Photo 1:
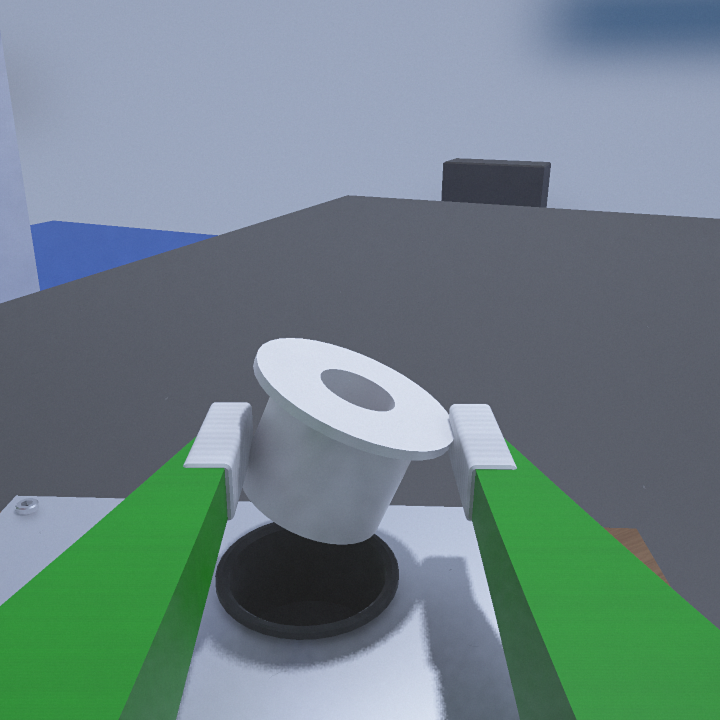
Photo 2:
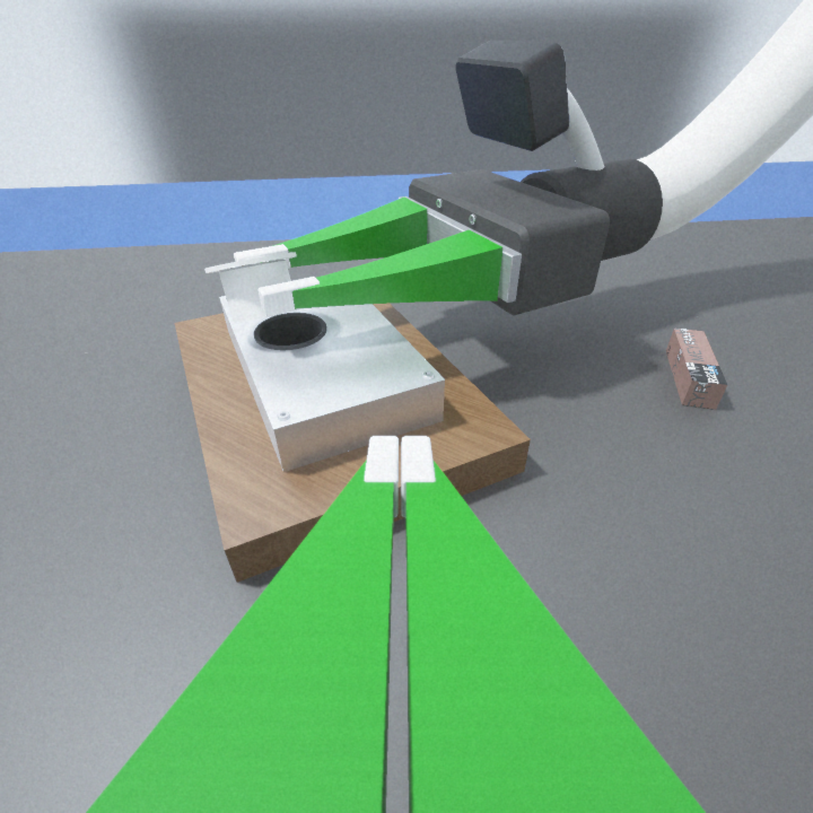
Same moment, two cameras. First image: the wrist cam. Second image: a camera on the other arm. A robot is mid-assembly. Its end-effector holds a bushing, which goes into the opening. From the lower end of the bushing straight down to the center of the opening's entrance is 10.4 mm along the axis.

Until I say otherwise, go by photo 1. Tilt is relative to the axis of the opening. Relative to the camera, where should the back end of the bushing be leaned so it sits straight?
Away from the camera
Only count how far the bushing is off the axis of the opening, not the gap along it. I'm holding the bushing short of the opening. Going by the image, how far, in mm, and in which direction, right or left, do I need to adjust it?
1 mm, left
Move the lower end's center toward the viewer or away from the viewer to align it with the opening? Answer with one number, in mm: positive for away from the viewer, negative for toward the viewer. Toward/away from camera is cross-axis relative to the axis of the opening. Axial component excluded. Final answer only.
-11
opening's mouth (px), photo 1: (307, 566)
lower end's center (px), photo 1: (311, 494)
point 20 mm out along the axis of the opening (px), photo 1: (306, 480)
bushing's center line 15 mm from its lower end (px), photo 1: (337, 435)
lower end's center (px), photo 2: (265, 314)
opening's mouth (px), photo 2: (290, 328)
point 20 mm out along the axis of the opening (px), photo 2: (284, 292)
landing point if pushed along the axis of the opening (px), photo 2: (269, 333)
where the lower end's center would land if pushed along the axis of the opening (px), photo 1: (311, 535)
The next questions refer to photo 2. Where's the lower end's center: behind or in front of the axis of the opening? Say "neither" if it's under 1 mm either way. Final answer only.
in front
